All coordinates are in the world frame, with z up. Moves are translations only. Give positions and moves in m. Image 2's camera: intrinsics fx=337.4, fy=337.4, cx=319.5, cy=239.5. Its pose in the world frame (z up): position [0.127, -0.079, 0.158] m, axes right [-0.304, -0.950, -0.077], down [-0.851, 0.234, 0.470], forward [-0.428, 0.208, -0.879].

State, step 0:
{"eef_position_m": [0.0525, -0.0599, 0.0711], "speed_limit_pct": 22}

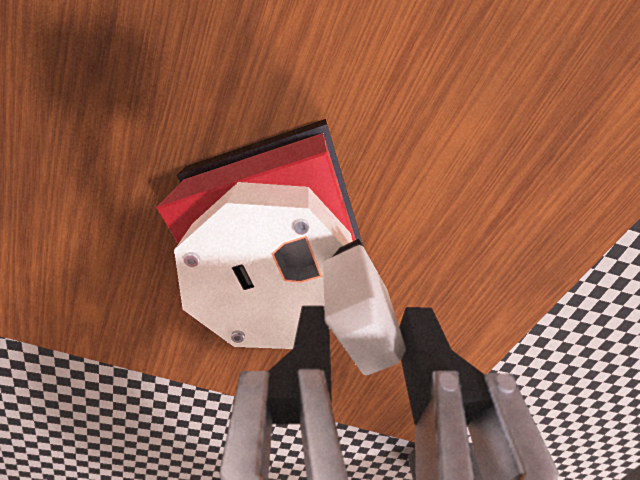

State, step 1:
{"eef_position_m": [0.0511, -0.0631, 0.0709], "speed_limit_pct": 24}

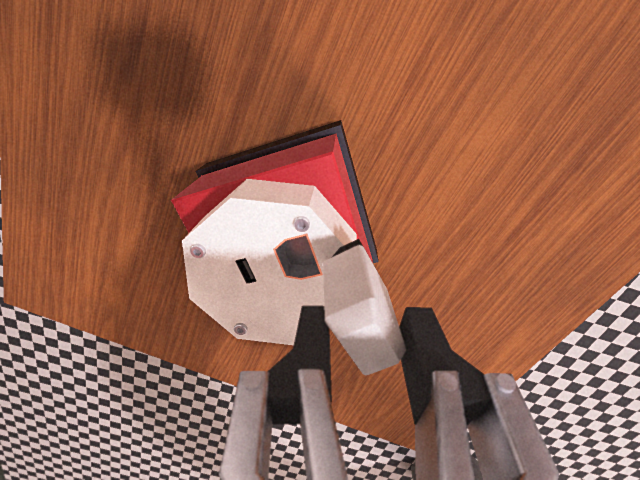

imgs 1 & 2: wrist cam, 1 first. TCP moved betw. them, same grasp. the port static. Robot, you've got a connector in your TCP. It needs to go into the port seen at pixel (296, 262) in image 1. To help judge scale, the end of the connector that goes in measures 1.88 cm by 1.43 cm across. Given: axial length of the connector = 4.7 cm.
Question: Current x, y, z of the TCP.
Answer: [0.0511, -0.0631, 0.0709]
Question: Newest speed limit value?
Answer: 24%
